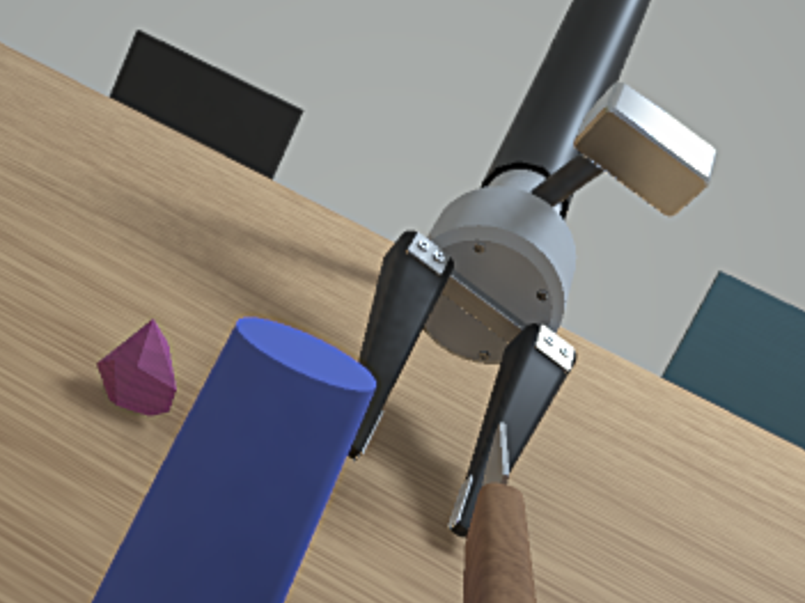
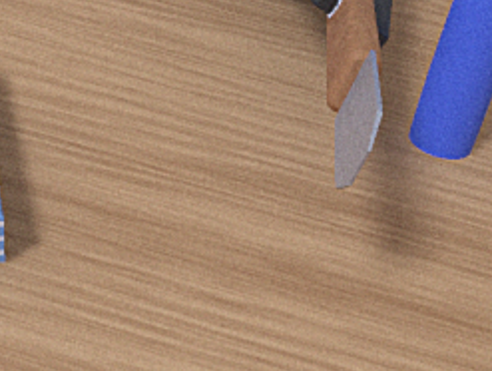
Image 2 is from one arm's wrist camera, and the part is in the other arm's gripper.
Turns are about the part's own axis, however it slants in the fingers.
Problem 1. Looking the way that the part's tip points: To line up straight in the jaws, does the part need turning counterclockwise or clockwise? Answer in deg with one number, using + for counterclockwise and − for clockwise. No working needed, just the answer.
14
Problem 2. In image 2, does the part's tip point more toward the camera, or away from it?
Toward
